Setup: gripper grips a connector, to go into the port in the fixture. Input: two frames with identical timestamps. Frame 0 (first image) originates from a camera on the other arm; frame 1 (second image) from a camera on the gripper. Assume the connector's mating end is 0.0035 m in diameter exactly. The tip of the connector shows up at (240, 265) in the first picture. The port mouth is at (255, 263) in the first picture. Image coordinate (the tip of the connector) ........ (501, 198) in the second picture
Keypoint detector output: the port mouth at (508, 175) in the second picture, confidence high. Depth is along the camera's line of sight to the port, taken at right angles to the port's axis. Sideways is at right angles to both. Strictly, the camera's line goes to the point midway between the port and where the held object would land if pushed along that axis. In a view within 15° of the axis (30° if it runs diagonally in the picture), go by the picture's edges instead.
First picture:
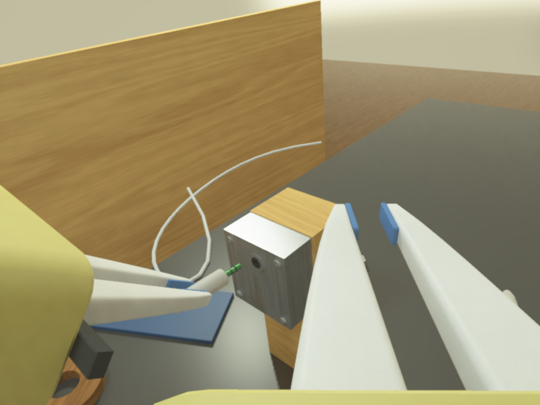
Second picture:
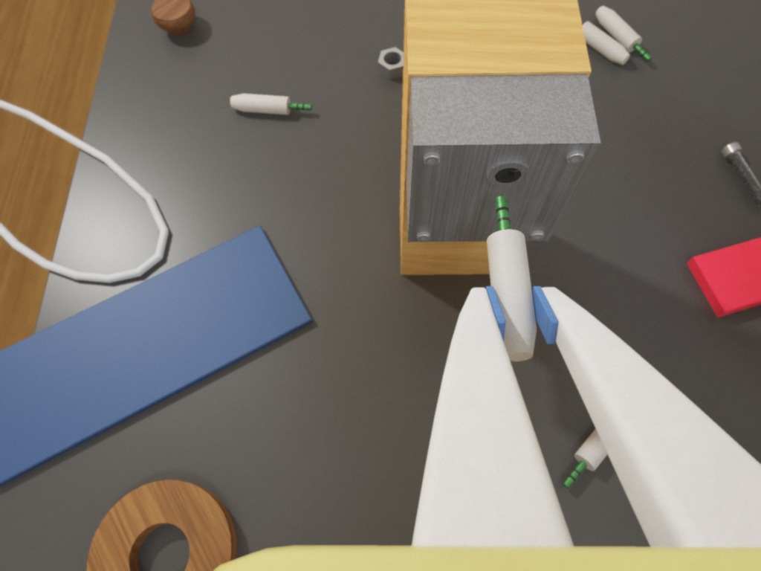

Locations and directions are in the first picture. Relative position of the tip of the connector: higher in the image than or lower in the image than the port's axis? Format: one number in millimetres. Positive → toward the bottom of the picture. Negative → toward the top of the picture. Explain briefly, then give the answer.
Tip at (240, 265), port at (255, 263)
Gap along the axis ≈ 9.5 mm
Pushed straight in, it lands at (251, 257)
Its miss has a component of 6.8 px toward the top of the picture
Scale that way ≈ 1.62 px/mm
Offset = 6.8 / 1.62 = 4.2 mm
Answer: -4.2

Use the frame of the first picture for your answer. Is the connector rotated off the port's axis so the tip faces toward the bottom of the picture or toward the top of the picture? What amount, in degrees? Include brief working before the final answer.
Tip at (240, 265)
20 mm back along its center line: (215, 281)
If it were straight, that would be at (215, 283)
The difference has a component of 1.7 px toward the top of the picture
At about 1.74 px/mm, that's 1.7 / 1.74 = 1.0 mm
Its back end leans asin(1.0 / 20) = 3° that way, so its tip points toward the bottom of the picture
Answer: 3° down

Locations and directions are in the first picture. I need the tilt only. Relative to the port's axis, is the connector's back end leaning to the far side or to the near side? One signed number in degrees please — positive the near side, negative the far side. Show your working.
If it were straight, the connector would be seen about 61° from end-on
It's seen about 59° from end-on
Its back end leans 61 - 59 = 2° to the near side, so its tip points to the far side
Answer: 2
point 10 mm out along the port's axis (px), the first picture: (244, 271)
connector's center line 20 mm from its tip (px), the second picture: (507, 258)
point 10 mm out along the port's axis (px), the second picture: (511, 204)
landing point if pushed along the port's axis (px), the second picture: (498, 170)

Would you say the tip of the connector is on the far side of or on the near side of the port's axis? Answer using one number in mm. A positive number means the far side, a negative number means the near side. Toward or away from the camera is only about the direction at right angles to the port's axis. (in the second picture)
-3.3
